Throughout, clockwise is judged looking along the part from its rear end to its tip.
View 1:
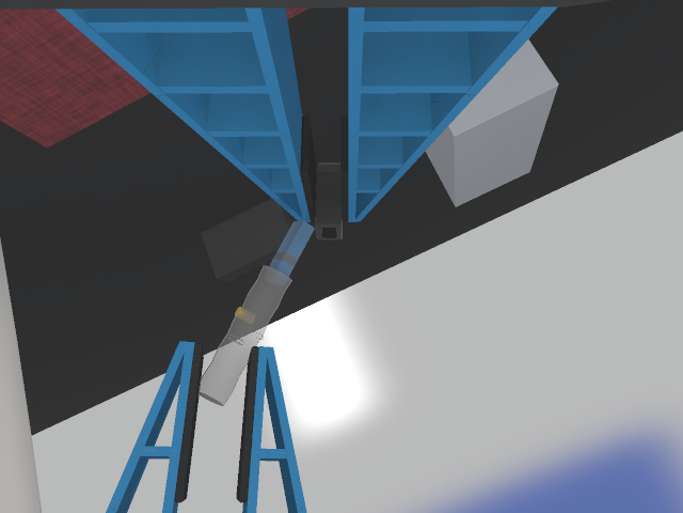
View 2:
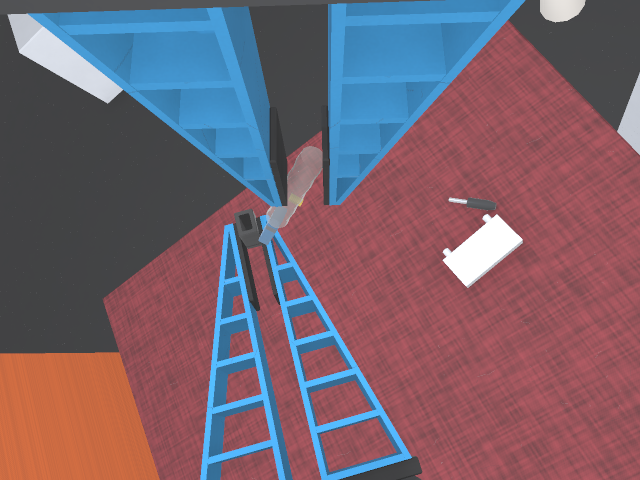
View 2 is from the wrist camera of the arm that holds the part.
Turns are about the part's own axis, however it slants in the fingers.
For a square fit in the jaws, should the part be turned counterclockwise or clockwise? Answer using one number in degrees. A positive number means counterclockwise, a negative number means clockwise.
19

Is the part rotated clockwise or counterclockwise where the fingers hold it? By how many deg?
19° clockwise
